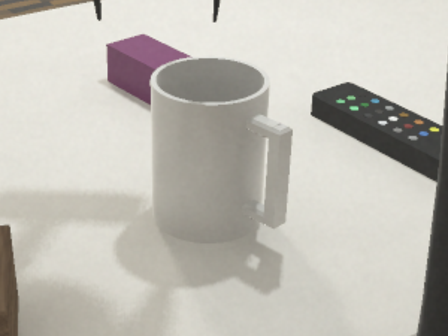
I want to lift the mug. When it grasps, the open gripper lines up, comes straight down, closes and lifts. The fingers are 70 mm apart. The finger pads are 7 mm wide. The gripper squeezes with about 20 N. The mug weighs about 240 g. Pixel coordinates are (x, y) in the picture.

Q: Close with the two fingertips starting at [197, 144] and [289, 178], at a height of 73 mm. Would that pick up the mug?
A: No
